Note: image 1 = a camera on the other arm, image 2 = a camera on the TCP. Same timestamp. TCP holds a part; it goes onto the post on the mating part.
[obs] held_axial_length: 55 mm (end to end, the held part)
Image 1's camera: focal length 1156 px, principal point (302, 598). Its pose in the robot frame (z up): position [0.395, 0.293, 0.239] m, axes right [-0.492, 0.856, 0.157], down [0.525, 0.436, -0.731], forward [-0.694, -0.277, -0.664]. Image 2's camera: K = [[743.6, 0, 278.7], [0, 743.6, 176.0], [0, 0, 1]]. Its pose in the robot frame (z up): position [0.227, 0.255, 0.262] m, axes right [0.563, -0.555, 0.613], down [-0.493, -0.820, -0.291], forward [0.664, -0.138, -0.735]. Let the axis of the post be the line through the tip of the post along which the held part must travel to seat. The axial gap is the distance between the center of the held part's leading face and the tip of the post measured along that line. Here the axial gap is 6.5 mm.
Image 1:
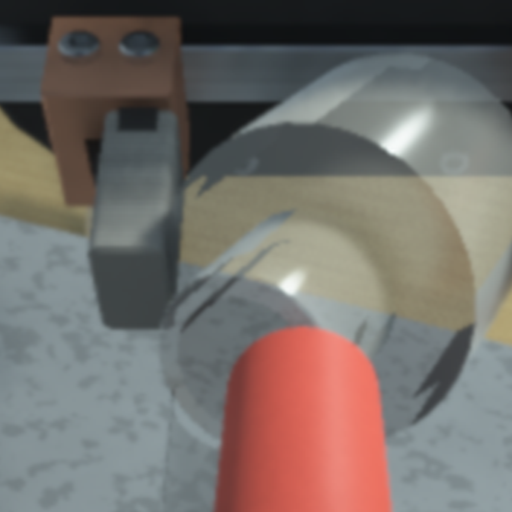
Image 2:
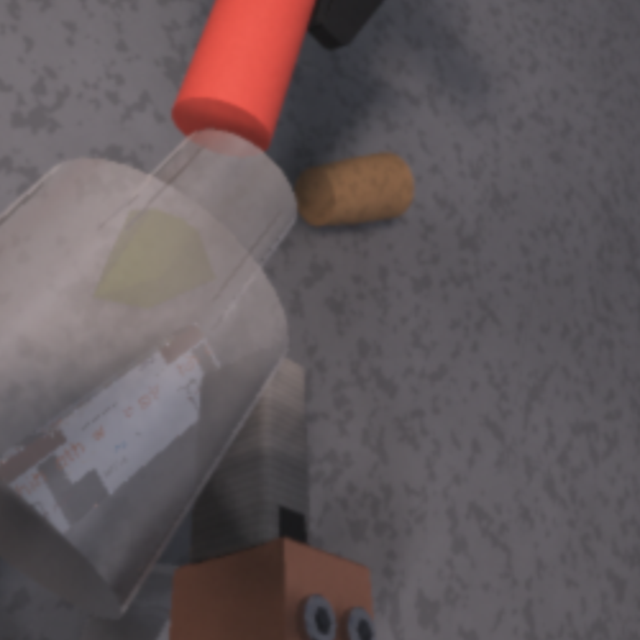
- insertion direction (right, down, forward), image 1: [0.00, 0.63, -0.78]
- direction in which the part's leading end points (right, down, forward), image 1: [-0.36, 0.57, -0.73]
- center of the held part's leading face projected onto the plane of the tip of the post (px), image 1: (242, 397)
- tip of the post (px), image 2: (220, 128)
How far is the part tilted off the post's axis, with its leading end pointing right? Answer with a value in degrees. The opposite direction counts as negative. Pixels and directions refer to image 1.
-21.4
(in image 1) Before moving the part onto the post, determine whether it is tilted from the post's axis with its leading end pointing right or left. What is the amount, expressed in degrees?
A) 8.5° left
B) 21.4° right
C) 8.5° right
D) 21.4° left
D
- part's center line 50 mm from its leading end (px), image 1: (388, 216)
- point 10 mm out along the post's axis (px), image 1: (302, 353)
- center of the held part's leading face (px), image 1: (244, 368)
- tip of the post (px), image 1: (302, 397)
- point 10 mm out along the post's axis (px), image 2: (200, 184)
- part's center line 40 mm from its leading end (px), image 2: (62, 391)
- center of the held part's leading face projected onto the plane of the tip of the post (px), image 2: (248, 150)
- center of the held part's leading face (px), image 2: (237, 185)
